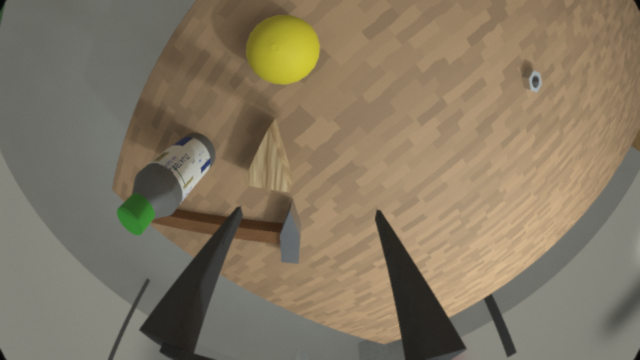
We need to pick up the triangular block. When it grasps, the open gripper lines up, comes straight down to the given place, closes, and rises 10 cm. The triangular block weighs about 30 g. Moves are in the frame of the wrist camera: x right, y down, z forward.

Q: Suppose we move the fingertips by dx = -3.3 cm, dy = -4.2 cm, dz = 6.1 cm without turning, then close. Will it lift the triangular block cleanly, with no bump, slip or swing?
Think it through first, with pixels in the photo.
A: Open fingertips: (232, 163) and (329, 164)
Their height above the table: 1.4 cm
Way in: clear.
The fingers overlap it by 1.5 cm from their tips.
Width at the pads: 3.6 cm
Once gripped, the pads press on it about 20° from head-on.
Weight: about 30 g
Center of mass: (269, 163), 0.1 cm horizontally from the middle of where it's gripped
The pads can hold that.
Answer: Yes

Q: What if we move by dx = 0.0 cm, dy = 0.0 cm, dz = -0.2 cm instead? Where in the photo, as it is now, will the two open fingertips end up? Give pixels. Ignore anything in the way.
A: (241, 211) and (376, 214)

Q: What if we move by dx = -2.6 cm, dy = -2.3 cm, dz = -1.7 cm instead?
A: (202, 181) and (344, 184)

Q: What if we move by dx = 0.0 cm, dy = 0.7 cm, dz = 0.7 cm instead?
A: (245, 218) and (373, 221)

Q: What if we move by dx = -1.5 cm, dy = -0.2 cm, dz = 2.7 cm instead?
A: (236, 204) and (351, 207)

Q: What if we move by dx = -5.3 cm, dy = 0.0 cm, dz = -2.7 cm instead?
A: (168, 212) and (303, 221)

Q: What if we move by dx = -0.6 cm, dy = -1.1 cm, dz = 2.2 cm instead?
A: (244, 194) and (363, 197)

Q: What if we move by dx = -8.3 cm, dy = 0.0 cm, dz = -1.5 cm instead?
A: (151, 208) and (262, 217)

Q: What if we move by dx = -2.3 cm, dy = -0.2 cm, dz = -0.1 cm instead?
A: (215, 207) and (346, 211)
